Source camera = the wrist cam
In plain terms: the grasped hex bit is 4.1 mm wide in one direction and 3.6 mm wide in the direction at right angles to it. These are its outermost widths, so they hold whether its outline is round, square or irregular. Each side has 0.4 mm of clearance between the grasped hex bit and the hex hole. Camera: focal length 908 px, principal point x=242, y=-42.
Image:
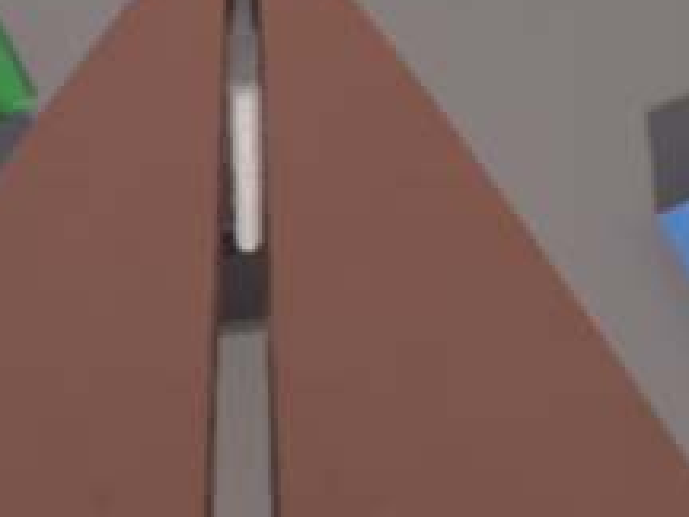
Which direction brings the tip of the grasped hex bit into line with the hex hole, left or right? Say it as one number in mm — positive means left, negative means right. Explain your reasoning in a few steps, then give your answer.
Lower end at x=248, y=241, hex hole at x=229, y=241
Gap along the axis ≈ 2.1 mm
Pushed straight in, it lands at x=248, y=243
Its miss has a component of 18.3 px right
Scale that way ≈ 5.55 px/mm
Offset = 18.3 / 5.55 = 3.3 mm
=> 3.3

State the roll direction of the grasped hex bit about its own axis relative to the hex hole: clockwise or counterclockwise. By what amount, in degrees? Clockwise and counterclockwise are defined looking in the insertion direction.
Hard to tell from this view: somewhere between 17° clockwise and 16° counterclockwise. I'd look again from closer, or from another side.

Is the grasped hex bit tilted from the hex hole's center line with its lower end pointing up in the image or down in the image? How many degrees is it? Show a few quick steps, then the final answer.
Lower end at x=248, y=241
50 mm back along its center line: x=244, y=69
If it were straight, that would be at x=250, y=174
The difference has a component of 110.9 px up in the image
At about 7.28 px/mm, that's 110.9 / 7.28 = 15.2 mm
Its back end leans asin(15.2 / 50) = 18° that way, so its lower end points down in the image
=> Down, 18°
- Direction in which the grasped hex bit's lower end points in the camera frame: [0.02, 0.70, 0.71]
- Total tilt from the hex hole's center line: 18°
